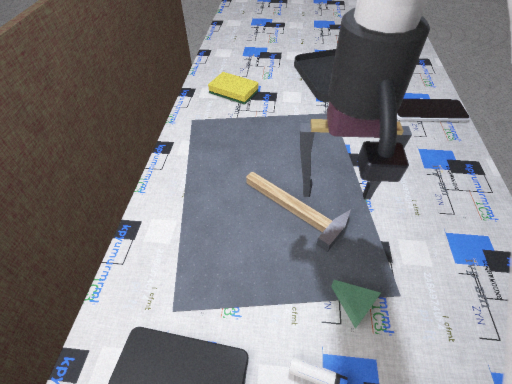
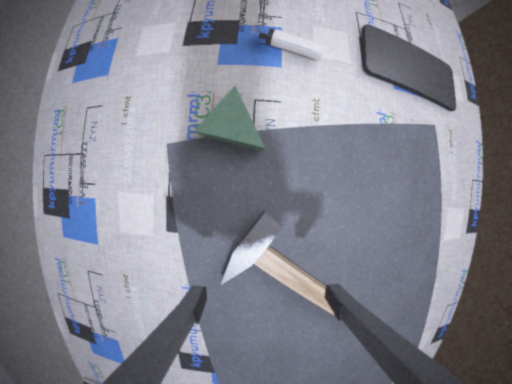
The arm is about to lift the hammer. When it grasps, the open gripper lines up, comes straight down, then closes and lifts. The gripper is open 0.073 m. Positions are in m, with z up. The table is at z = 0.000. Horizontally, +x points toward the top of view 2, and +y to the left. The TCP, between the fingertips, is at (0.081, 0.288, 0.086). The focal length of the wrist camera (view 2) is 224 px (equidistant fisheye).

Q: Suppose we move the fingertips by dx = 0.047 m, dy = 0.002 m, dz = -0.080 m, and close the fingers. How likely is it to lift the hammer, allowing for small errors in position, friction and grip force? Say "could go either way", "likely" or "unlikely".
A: unlikely
